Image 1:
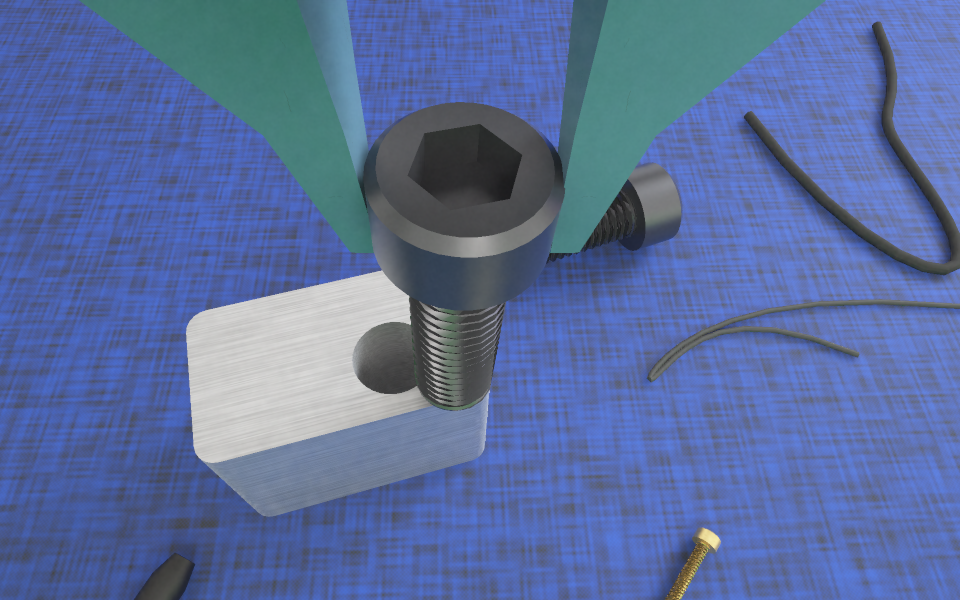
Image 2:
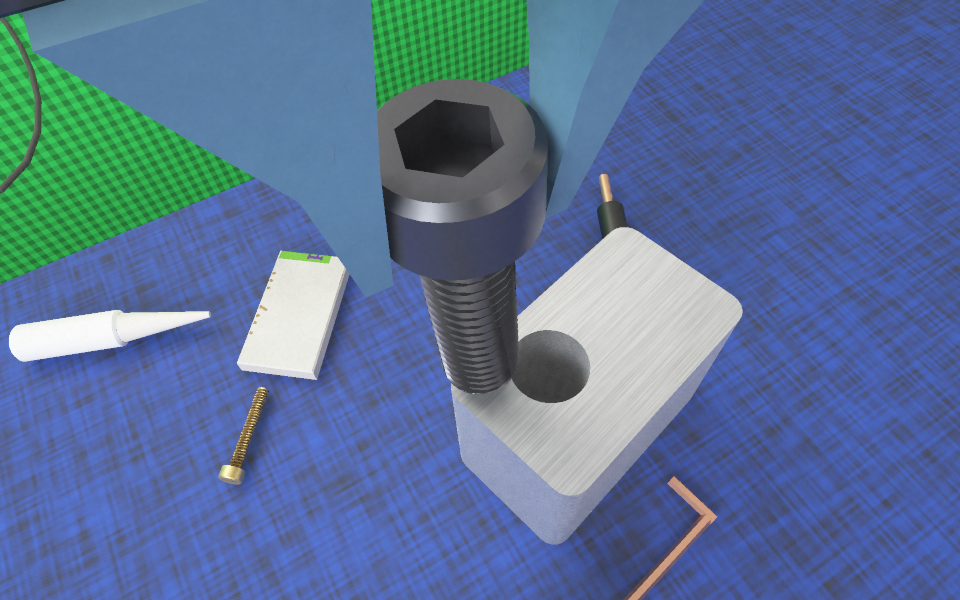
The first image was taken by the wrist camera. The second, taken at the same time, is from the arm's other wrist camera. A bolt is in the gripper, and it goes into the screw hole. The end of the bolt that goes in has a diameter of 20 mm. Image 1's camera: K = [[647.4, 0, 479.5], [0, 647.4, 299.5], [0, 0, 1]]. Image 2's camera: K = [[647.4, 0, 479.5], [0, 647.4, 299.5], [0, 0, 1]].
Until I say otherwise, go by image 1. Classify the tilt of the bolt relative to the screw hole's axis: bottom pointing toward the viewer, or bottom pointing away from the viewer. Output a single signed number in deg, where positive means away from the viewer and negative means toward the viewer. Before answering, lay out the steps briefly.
If it were straight, the bolt would be seen about 25° from end-on
It's seen about 24° from end-on
Its rear end leans 25 - 24 = 1° toward the viewer, so its bottom points away from the viewer
Answer: 1
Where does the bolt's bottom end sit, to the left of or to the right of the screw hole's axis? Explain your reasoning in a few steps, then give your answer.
Bottom at (453, 375), screw hole at (392, 356)
Gap along the axis ≈ 5.1 mm
Pushed straight in, it lands at (453, 384)
Its miss has a component of 57.1 px to the right
Scale that way ≈ 3.83 px/mm
Offset = 57.1 / 3.83 = 14.9 mm
Answer: right
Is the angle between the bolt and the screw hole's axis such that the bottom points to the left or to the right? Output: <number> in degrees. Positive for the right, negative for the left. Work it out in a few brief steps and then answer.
Bottom at (453, 375)
50 mm back along its center line: (459, 265)
If it were straight, that would be at (449, 261)
The difference has a component of 9.2 px to the right
At about 5.34 px/mm, that's 9.2 / 5.34 = 1.7 mm
Its rear end leans asin(1.7 / 50) = 2° that way, so its bottom points to the left
Answer: -2
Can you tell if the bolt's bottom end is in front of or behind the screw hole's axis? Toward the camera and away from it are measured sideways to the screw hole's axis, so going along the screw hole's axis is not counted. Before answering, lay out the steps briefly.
Image 1: bottom at (453, 375), screw hole at (392, 356)
Image 2: bottom at (480, 361), screw hole at (549, 365)
Let g be the gap along the axis, d the offset away from image 1's camera, and s the offset to the right in image 1
s ≈ 14.9 mm
In image 1 it looks -7.9 mm out along the axis: 0.46 g + 0.88 d - 0.08 s = -7.9
In image 2 it looks -1.6 mm out along the axis: 0.45 g - 0.59 d - 0.67 s = -1.6
Solving: g = 5.1 mm, d = -10.3 mm
Answer: in front
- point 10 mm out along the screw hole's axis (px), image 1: (389, 338)
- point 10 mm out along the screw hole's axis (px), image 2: (552, 347)
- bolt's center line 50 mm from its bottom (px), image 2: (463, 243)
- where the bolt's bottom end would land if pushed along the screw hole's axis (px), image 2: (480, 369)
